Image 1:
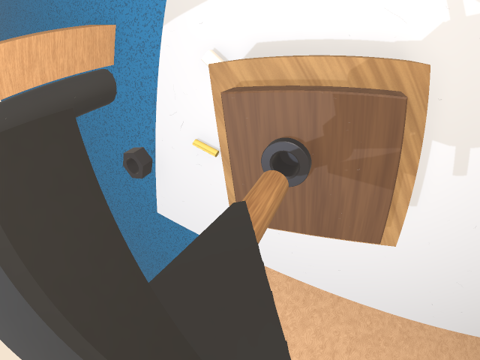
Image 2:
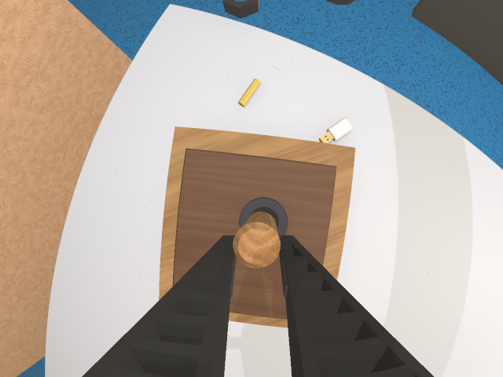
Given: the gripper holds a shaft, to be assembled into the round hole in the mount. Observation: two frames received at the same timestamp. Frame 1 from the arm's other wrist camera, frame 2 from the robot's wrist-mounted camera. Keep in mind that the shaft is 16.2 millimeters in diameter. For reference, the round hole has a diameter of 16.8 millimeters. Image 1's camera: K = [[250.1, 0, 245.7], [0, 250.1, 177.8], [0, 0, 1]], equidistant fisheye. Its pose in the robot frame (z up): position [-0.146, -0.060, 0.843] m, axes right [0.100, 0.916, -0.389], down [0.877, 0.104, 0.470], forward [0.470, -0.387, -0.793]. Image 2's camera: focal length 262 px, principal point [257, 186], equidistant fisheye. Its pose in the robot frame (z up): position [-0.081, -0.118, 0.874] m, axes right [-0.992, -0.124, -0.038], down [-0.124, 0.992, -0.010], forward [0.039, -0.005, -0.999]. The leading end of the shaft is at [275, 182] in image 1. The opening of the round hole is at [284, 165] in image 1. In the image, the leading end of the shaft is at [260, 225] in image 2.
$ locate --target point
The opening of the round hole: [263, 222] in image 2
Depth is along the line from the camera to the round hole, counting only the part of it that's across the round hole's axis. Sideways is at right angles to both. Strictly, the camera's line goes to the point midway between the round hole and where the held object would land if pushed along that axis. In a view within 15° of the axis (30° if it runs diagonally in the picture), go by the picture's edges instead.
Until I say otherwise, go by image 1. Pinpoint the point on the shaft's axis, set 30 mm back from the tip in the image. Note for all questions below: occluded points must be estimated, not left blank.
[254, 214]

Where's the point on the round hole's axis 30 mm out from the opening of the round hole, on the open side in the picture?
[268, 190]

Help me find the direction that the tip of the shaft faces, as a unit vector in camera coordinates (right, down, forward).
[0.40, -0.47, 0.79]

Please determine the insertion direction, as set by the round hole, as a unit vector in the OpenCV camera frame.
[0.39, -0.47, 0.79]

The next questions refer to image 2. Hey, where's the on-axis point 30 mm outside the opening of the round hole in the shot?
[262, 229]

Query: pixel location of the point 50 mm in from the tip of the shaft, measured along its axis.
[257, 242]

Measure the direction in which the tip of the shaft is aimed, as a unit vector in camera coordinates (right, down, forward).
[0.04, 0.03, 1.00]

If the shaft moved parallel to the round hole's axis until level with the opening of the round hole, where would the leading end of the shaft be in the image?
[261, 221]

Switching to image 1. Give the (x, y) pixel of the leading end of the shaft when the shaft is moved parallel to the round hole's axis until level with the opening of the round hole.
[284, 166]

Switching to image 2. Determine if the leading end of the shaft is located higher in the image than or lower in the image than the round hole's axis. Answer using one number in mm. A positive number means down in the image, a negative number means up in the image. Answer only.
-0.3

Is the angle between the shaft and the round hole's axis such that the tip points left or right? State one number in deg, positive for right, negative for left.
0

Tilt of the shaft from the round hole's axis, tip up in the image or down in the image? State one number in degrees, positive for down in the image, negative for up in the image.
+1

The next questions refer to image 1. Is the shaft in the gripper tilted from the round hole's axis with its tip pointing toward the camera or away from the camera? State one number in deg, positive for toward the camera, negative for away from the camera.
+1

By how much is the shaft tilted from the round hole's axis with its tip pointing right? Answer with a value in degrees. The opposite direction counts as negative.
+1
